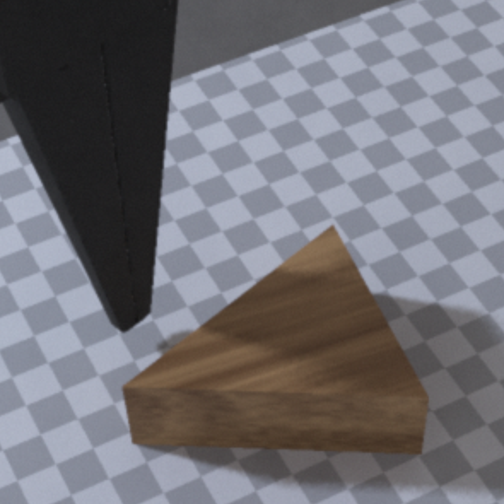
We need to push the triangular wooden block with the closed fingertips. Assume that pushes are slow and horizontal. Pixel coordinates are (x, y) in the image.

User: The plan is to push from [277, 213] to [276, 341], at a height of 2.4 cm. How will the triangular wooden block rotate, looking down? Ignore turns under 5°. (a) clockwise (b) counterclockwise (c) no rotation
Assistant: c
